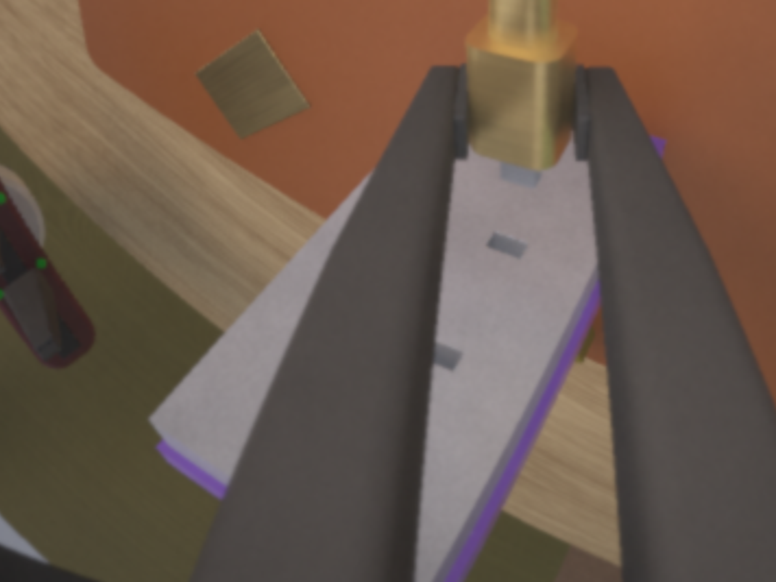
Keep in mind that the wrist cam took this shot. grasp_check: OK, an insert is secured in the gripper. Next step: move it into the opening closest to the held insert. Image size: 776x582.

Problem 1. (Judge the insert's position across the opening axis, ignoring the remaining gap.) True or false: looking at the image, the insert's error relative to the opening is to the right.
True
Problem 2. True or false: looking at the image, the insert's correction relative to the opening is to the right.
False
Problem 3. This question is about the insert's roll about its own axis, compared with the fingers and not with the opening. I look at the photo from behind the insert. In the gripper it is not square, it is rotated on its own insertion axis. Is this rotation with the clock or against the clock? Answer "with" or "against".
with
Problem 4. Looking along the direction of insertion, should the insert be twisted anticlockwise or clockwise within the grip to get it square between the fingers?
anticlockwise
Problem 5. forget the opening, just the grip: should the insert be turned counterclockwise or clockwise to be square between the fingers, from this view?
counterclockwise
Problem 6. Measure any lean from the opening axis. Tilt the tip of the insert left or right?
Left
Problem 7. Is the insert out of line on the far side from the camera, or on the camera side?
On the camera side, 0.8 mm.
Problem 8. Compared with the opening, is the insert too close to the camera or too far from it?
Too close
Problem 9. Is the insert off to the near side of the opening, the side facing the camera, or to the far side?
near
